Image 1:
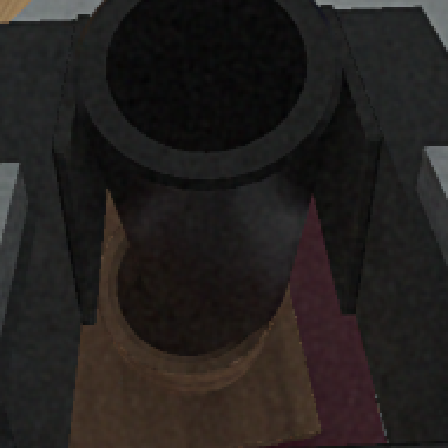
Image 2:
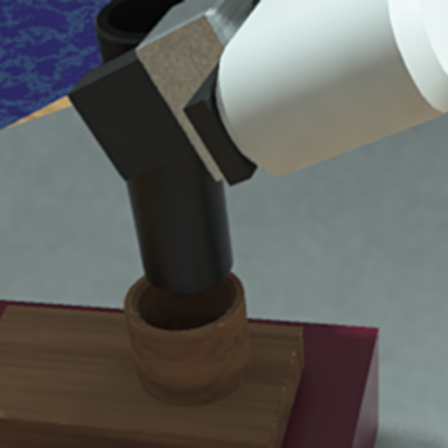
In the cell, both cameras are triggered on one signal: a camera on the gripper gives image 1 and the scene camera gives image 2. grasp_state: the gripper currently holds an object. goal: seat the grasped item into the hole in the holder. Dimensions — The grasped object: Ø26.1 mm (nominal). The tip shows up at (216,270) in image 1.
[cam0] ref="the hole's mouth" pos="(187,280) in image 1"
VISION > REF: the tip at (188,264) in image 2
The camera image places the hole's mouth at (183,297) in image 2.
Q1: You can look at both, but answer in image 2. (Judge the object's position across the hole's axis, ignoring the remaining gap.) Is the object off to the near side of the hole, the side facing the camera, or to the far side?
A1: far
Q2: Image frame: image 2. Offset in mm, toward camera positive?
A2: -5 mm
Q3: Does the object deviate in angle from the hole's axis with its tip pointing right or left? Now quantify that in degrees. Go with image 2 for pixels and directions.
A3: right, 1 deg
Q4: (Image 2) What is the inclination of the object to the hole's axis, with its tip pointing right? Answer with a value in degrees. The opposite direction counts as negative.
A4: 1
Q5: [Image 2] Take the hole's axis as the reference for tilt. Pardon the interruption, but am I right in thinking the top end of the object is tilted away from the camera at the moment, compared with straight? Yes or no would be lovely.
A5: No
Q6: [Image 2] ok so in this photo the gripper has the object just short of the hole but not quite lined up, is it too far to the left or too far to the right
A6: too far to the right
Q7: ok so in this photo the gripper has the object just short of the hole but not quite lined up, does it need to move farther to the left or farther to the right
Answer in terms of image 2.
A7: farther to the left
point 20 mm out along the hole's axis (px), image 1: (186,249)
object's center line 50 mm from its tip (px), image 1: (210,159)
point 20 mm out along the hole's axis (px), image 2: (174,238)
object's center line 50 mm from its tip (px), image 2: (162,103)
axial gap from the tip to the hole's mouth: 8 mm
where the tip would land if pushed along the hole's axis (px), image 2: (191,286)
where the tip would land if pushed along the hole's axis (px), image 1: (215,281)
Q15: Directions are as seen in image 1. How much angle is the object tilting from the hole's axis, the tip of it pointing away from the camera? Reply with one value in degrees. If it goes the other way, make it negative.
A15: 0
